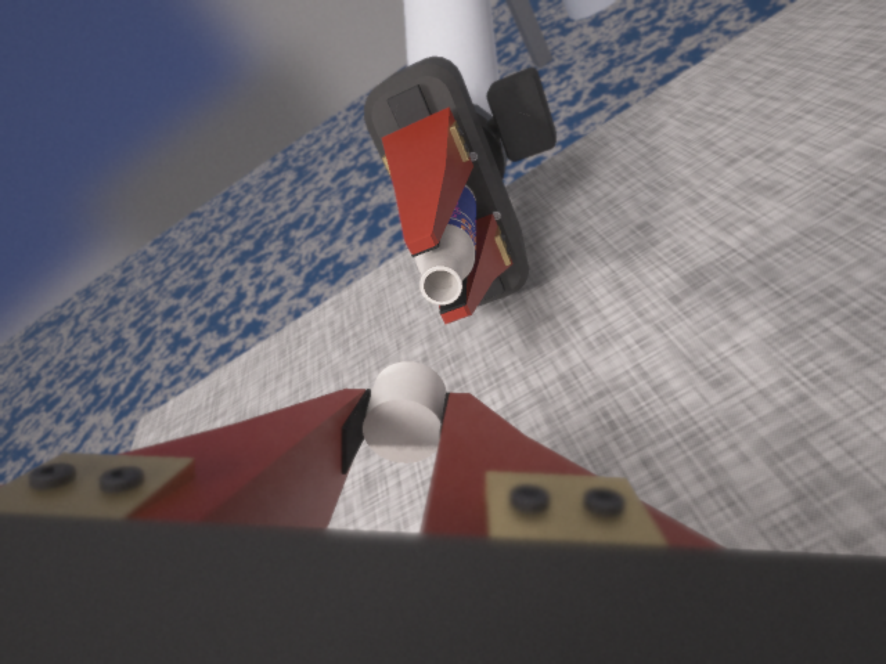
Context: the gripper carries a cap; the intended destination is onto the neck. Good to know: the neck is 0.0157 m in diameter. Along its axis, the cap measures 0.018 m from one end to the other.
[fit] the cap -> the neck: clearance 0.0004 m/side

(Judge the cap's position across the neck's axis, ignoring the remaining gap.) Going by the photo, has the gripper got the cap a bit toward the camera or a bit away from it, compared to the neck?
A bit away from the camera, 5 mm.
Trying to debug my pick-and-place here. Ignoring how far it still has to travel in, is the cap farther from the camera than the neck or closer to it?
Farther
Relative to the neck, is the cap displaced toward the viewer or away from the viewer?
Away from the viewer
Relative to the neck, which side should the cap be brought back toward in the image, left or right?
Right
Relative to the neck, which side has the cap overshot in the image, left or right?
Left
